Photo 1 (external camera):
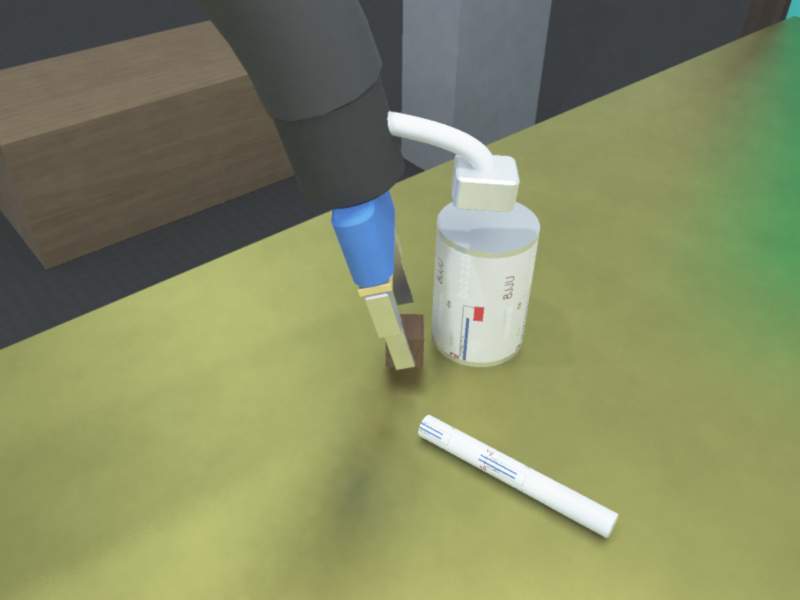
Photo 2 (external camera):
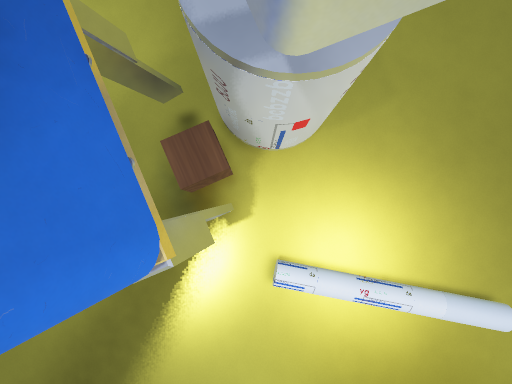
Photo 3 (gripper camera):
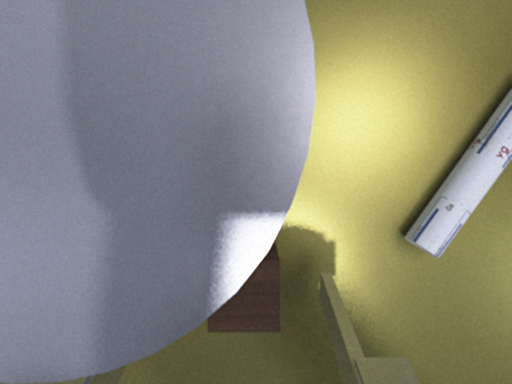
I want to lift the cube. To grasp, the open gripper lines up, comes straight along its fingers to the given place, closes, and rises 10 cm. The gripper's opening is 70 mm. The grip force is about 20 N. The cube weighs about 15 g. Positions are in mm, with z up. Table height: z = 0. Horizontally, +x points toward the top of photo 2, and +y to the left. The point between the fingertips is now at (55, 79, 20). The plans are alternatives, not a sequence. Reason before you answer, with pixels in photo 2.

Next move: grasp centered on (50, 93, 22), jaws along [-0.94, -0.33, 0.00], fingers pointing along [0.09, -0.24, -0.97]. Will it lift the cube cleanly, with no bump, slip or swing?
Open fingertips: (153, 103) and (191, 218)
Their height above the table: 22 mm
Way in: clear.
The fingers overlap it by 7 mm from their tips.
Width at the pads: 28 mm
Once gripped, the pads press on it head-on.
Weight: about 15 g
Center of mass: (199, 158)
The pads can hold that.
Answer: Yes.

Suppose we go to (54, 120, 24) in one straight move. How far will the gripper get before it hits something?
Path of the gripper's tip: (197, 152) to (122, 153)
Height above the table: 20 mm to 24 mm
Nothing is in the way.
Answer: All the way

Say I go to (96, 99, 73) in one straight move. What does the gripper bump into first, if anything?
Path of the gripper's tip: (197, 152) to (123, 29)
Height above the table: 20 mm to 73 mm
Nothing is in the way.
Answer: Nothing

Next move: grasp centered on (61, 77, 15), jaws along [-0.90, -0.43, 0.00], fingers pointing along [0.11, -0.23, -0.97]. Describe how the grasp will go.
Open fingertips: (177, 92) and (226, 196)
Their height above the table: 15 mm
Way in: clear.
The fingers overlap it by 16 mm from their tips.
Width at the pads: 29 mm
Once gripped, the pads press on it head-on.
Weight: about 15 g
Center of mass: (199, 158)
The pads can hold that.
Answer: It's held firmly, and lifts cleanly.

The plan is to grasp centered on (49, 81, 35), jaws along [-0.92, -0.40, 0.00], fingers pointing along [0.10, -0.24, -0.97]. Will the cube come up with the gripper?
Open fingertips: (161, 100) and (212, 220)
Their height above the table: 35 mm
Way in: clear.
Between the pads: nothing. They close 4 mm short of it.
Answer: No.

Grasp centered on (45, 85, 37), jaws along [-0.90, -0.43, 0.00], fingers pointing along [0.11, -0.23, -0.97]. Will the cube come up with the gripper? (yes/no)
Open fingertips: (151, 105) and (208, 225)
Their height above the table: 37 mm
Way in: clear.
Between the pads: nothing. They close 6 mm short of it.
Answer: no

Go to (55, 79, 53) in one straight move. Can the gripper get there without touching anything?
Path of the gripper's tip: (197, 152) to (183, 138)
Height above the table: 20 mm to 53 mm
Nothing is in the way.
Answer: Yes
